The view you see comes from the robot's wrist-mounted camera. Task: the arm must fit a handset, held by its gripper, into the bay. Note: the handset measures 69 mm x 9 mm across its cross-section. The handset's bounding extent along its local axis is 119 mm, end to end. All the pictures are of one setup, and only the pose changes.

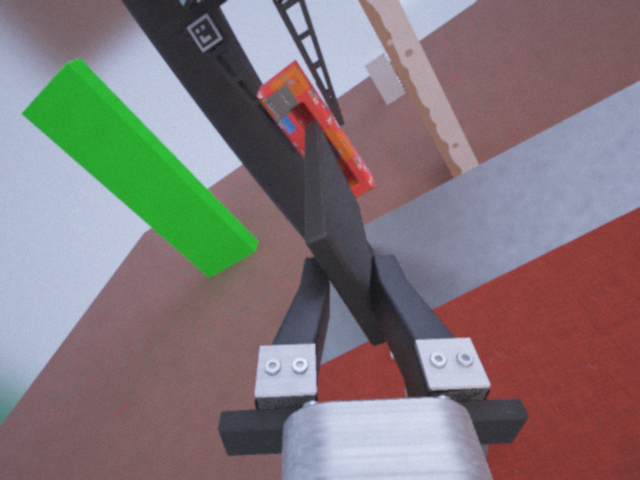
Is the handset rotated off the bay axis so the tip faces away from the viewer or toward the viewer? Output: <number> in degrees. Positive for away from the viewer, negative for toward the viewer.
0
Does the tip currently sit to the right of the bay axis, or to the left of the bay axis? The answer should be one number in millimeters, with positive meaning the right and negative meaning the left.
2.0
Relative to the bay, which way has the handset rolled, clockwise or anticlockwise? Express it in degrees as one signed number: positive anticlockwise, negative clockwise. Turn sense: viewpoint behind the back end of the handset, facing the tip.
-8

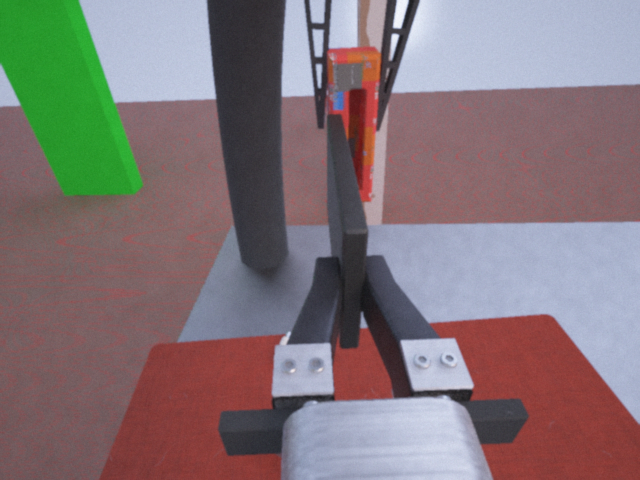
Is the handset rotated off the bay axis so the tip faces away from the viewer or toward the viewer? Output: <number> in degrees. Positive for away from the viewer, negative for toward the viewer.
-1
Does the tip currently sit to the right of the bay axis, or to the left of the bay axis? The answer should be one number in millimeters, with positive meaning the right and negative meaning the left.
-16.8
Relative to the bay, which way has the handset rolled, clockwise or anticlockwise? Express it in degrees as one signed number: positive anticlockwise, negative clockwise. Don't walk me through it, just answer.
-1

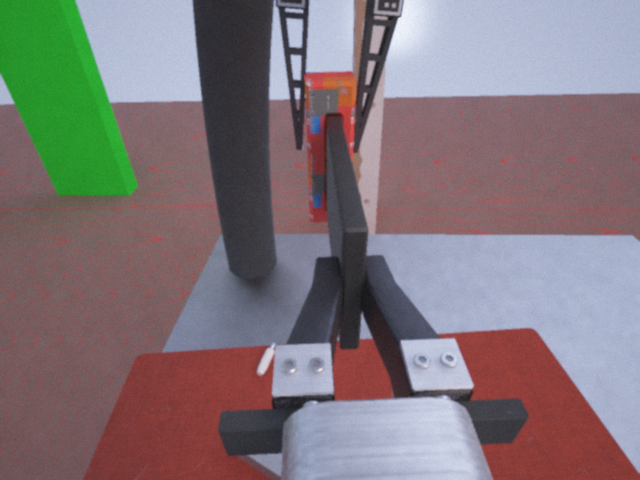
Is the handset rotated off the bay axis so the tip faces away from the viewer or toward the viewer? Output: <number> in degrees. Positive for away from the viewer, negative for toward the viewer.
0
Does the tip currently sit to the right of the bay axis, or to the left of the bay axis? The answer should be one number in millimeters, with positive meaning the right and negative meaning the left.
0.0
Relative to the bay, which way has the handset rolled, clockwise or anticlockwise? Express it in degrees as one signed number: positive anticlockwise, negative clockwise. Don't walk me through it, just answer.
0

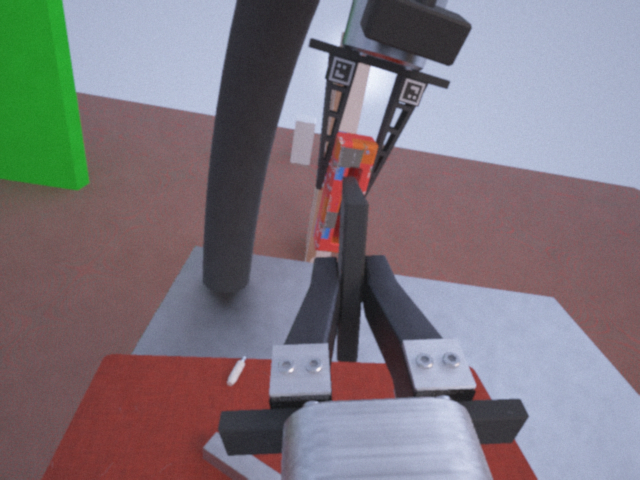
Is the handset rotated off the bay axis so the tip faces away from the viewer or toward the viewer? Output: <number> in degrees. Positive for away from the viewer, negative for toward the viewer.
20
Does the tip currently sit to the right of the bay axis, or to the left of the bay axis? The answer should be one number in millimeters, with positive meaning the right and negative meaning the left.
-2.8
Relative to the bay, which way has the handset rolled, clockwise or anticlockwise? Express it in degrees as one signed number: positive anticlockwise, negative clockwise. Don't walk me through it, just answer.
8

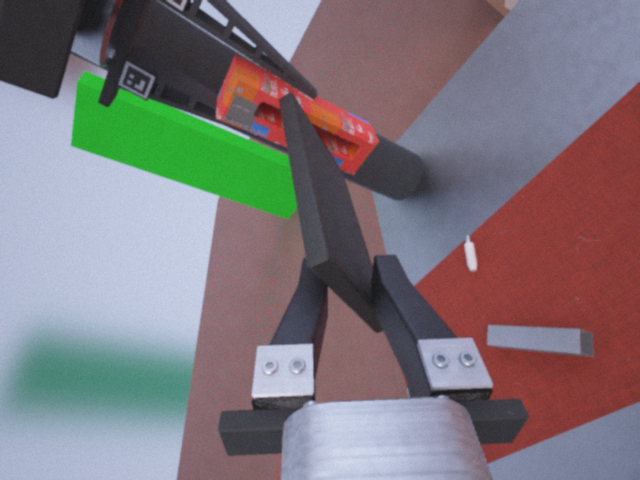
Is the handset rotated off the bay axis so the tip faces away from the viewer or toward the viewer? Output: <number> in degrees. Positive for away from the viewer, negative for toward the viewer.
-1
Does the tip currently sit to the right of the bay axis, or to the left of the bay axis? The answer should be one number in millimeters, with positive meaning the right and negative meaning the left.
0.9
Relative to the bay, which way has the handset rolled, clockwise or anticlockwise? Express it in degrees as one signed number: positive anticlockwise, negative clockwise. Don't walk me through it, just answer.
-31
